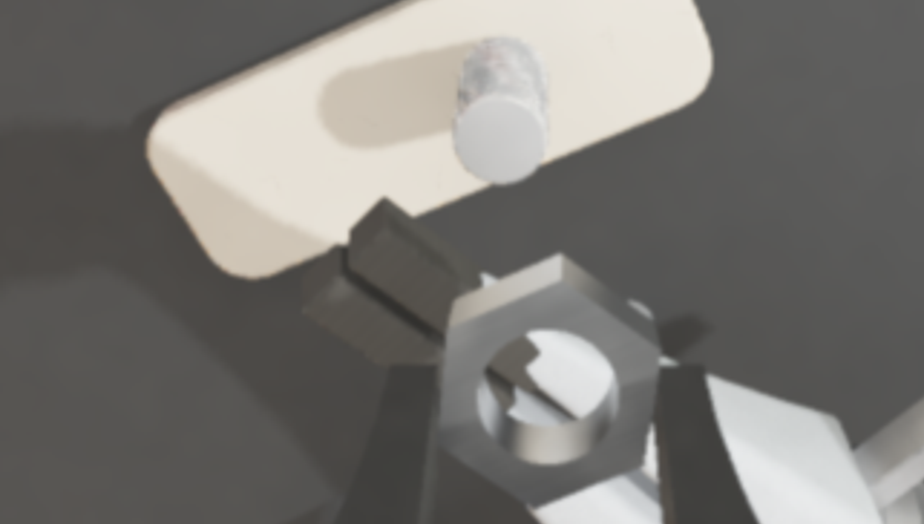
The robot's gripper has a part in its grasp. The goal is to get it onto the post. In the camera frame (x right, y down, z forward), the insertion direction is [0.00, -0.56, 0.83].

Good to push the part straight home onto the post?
Not yet. Swing the part's back end 15.3° farther from the camera, pivoting on its leading end. Shift the part 8.0 mm left and 5.4 mm closer to the camera. Then slide it straight on.
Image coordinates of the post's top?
(499, 141)
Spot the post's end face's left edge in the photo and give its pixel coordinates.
(455, 140)
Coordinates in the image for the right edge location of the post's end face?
(544, 143)
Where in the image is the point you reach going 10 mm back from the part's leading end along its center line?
(548, 388)
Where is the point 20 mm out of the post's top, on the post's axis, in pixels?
(496, 196)
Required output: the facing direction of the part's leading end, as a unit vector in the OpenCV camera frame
[0.01, -0.32, 0.95]
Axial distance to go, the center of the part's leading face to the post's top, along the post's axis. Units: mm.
57.9 mm
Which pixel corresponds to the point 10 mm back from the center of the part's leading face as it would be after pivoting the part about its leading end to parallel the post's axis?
(548, 408)
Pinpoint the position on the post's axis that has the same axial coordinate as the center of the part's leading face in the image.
(487, 327)
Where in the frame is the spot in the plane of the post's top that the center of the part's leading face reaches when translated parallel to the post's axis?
(547, 173)
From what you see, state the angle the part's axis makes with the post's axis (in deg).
15.4°
